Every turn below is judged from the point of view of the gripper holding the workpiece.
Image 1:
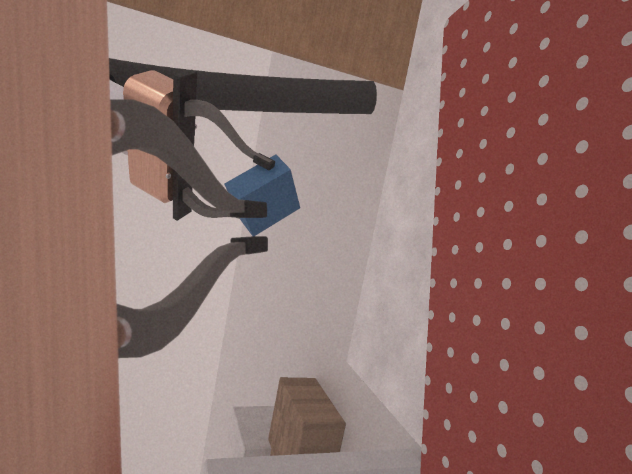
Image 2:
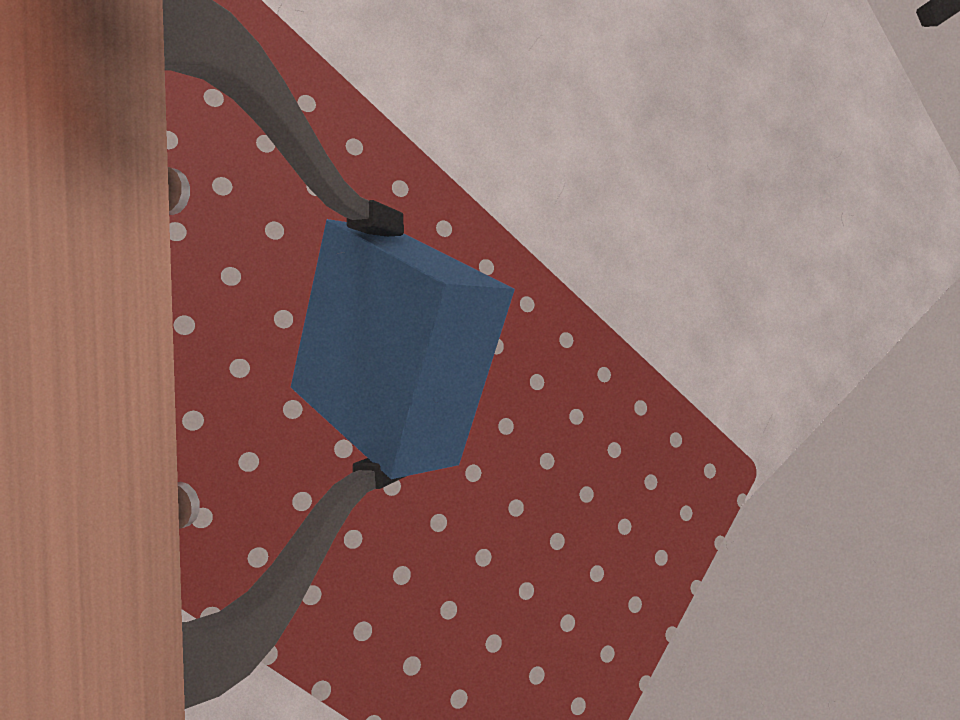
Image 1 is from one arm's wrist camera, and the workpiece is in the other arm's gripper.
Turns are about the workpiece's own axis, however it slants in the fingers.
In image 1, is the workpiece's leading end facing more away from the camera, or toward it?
Toward
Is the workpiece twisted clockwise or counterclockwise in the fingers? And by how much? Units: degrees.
Clockwise, 24°
